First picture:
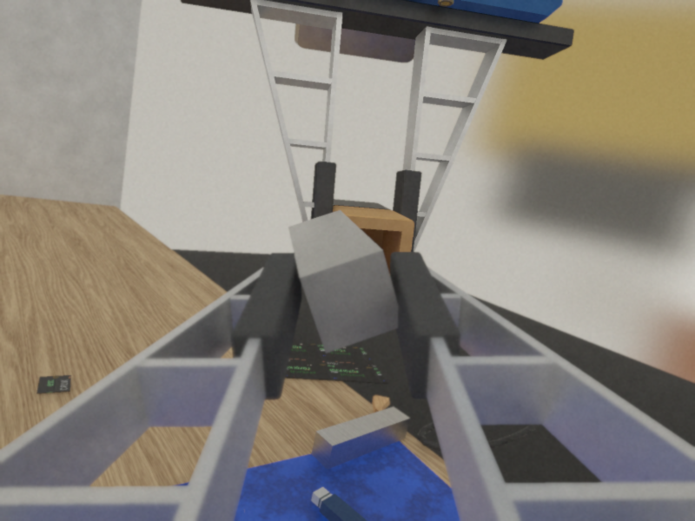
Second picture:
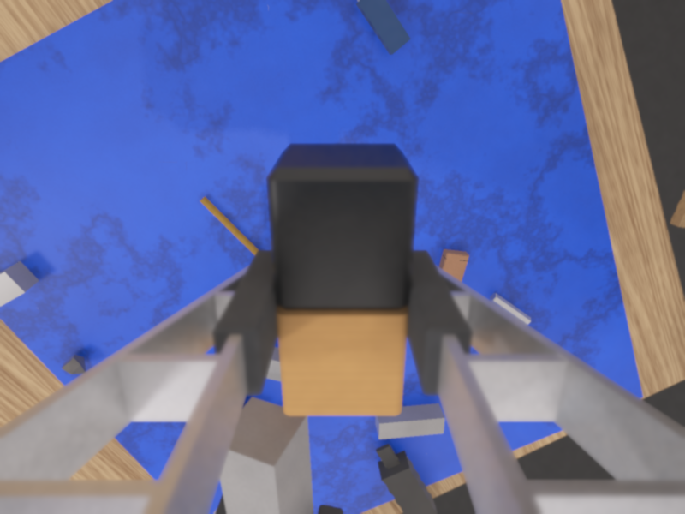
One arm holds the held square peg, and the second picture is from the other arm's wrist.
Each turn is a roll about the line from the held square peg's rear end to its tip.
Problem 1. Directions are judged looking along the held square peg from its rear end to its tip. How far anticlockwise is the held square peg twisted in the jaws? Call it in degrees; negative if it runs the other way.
+16
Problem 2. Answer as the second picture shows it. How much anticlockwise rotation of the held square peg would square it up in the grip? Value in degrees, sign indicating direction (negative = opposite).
+16
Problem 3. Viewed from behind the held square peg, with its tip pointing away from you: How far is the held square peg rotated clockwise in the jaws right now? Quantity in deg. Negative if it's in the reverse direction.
-16
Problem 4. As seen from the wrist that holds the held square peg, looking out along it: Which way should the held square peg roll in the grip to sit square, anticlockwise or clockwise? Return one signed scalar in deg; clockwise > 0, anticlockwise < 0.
+16
